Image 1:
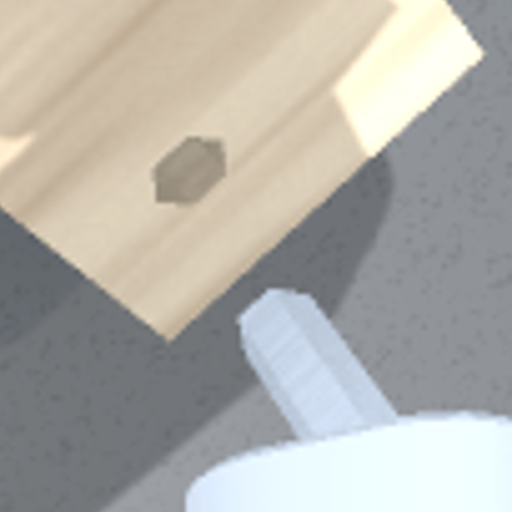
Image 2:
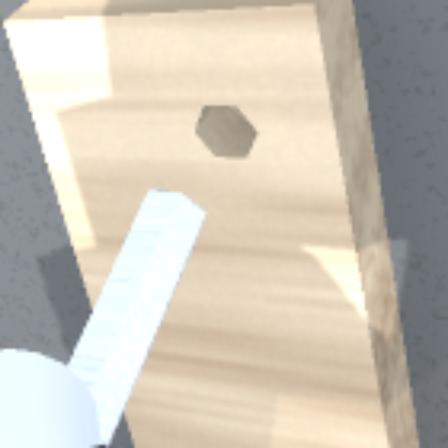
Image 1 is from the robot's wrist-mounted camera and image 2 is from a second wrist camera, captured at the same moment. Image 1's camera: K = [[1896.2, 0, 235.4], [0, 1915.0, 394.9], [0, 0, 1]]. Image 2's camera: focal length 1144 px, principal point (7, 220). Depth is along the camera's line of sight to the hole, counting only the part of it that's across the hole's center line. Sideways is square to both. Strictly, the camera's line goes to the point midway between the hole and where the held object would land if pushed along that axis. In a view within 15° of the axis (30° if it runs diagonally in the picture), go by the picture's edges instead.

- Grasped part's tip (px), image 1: (275, 322)
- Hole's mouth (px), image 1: (190, 171)
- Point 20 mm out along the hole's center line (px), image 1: (320, 340)
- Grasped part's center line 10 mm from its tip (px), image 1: (324, 393)
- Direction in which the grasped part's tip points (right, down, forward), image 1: [-0.31, -0.50, 0.81]
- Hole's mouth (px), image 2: (225, 131)
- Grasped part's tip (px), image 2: (175, 207)
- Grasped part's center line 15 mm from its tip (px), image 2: (114, 346)
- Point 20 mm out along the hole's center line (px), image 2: (137, 244)
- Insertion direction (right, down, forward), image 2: [0.51, -0.55, 0.66]
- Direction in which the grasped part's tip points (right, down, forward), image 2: [0.41, -0.77, 0.48]
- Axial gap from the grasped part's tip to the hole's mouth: 15.5 mm
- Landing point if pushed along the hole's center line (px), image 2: (241, 123)
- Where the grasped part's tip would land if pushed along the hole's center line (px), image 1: (178, 194)
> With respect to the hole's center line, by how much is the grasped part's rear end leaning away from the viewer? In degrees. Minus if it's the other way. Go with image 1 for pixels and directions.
-18
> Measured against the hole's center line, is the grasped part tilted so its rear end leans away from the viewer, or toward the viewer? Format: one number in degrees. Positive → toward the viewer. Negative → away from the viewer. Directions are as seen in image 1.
18
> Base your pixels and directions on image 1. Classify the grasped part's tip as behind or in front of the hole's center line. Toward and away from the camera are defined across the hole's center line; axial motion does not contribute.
Behind
